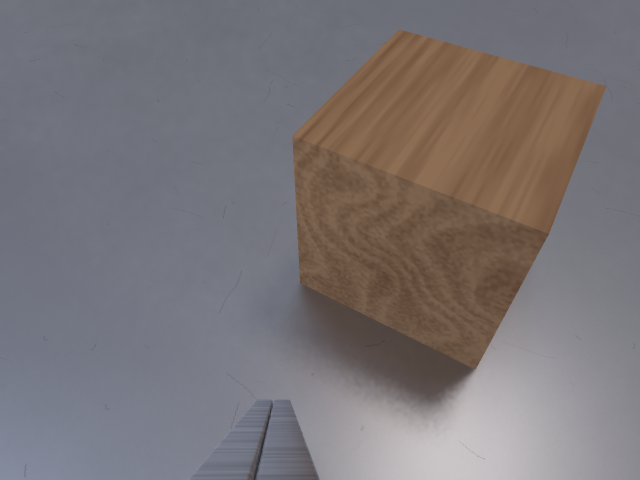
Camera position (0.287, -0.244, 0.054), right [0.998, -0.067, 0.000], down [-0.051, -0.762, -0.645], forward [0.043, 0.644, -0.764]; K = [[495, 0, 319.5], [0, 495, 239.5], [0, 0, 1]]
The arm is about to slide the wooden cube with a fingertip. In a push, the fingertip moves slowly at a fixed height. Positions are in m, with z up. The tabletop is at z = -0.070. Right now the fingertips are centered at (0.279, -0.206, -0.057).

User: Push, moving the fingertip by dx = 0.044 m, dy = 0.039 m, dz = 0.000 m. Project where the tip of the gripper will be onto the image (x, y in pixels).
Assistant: (433, 280)

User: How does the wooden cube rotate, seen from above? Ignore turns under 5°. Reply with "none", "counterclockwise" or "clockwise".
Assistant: counterclockwise

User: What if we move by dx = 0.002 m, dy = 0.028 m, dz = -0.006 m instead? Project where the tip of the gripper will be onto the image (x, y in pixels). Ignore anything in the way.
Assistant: (281, 335)

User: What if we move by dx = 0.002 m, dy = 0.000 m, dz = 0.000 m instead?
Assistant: (282, 430)

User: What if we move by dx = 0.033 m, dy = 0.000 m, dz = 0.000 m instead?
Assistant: (420, 423)

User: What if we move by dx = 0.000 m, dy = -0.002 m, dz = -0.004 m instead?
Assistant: (275, 448)

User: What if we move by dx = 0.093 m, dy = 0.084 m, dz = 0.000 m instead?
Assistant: (547, 163)
